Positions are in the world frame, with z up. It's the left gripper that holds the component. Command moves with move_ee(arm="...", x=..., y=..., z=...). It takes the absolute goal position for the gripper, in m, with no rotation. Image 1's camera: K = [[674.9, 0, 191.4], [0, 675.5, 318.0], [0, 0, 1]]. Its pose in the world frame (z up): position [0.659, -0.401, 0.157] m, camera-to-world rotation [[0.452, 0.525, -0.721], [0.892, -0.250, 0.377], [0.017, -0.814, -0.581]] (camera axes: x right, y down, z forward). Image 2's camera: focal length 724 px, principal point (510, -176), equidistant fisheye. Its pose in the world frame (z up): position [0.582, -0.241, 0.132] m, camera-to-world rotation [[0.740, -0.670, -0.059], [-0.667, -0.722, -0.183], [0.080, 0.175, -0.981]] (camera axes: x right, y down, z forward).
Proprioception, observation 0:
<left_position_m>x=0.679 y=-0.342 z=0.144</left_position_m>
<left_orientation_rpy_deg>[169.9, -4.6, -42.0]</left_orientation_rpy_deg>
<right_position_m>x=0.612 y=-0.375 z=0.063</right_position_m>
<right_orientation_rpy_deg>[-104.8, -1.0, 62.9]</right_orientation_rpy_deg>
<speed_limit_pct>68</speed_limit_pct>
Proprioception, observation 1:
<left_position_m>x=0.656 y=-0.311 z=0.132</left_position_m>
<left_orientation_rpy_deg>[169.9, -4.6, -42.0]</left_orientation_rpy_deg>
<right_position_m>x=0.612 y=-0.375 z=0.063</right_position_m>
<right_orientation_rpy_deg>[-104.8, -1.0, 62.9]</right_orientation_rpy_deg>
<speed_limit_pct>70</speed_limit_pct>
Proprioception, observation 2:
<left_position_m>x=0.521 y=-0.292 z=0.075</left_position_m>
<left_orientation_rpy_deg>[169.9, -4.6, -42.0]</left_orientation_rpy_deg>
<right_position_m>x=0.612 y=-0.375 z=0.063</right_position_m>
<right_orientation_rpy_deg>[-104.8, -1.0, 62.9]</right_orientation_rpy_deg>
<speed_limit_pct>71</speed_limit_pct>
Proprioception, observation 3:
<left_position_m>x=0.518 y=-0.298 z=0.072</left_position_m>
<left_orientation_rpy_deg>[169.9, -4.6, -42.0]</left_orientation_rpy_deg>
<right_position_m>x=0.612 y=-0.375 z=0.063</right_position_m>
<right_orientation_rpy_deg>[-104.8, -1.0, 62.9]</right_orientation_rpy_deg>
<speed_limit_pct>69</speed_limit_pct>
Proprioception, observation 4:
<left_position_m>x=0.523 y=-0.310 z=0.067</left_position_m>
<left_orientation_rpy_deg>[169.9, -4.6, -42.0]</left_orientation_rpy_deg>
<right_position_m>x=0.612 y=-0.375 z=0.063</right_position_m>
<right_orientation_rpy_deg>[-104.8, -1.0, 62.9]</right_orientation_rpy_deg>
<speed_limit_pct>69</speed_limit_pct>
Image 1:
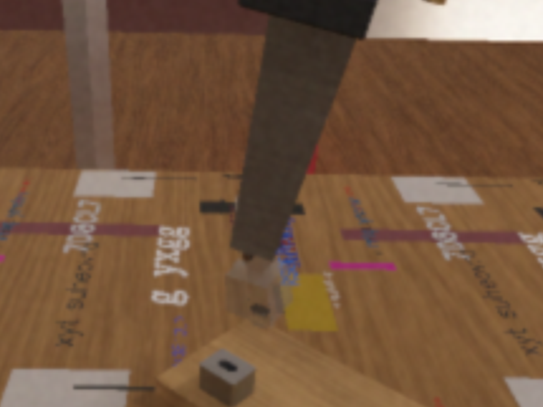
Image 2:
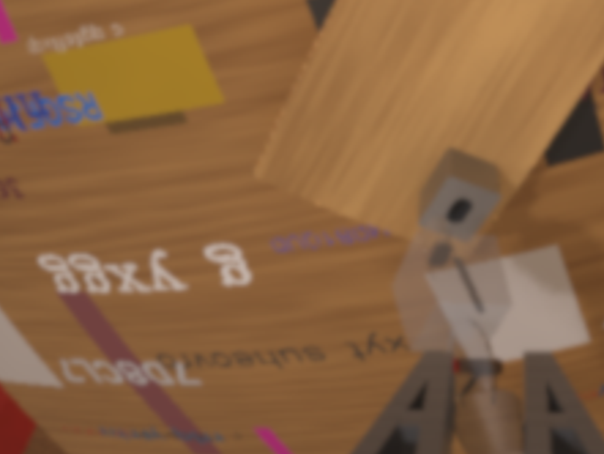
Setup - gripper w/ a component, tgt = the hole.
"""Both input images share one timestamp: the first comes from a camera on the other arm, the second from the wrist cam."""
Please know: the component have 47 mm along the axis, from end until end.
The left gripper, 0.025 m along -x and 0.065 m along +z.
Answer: move_ee(arm="left", x=0.498, y=-0.310, z=0.132)

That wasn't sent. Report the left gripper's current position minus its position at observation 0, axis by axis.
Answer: x=-0.156 y=0.032 z=-0.077

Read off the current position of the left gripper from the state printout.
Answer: x=0.523 y=-0.310 z=0.067
